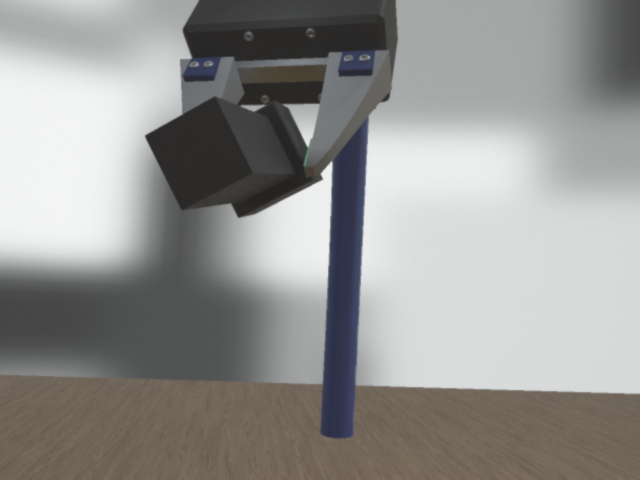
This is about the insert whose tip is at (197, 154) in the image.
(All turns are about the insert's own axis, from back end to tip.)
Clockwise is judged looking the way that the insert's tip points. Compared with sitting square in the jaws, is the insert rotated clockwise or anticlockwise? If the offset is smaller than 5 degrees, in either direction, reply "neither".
Clockwise
